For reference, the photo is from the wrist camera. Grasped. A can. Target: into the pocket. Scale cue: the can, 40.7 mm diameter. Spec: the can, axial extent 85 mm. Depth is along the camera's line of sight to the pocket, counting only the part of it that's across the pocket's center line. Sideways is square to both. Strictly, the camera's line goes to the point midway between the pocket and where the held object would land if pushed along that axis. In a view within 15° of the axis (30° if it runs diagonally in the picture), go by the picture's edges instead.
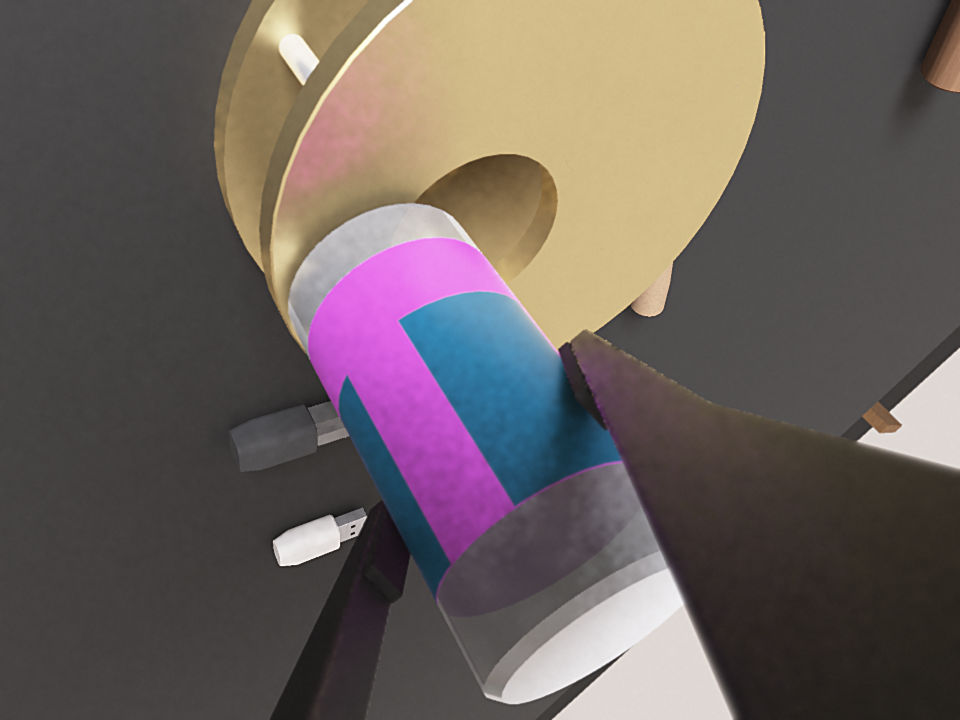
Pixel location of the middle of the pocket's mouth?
(476, 237)

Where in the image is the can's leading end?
(378, 278)

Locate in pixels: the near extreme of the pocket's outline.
(441, 177)

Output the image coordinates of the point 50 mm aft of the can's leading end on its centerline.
(494, 459)

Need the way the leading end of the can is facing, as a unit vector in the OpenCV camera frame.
[-0.48, -0.70, 0.54]

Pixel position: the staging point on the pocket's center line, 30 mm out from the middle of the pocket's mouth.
(548, 330)

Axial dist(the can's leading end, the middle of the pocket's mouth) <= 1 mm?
yes

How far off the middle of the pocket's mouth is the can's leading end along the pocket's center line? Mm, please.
0.2 mm

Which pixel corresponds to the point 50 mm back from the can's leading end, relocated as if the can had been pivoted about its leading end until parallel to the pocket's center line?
(494, 459)

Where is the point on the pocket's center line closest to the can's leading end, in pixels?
(476, 237)

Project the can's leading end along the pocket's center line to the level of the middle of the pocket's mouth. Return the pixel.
(378, 277)
